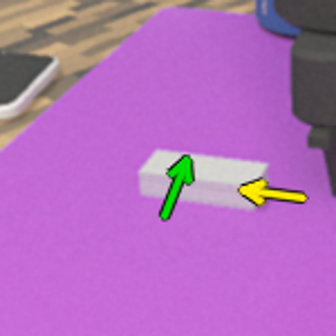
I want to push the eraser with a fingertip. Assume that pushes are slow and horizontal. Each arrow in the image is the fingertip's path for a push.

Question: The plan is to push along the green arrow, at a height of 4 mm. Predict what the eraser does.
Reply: It slides, and turns clockwise by about 55° (seen from above).
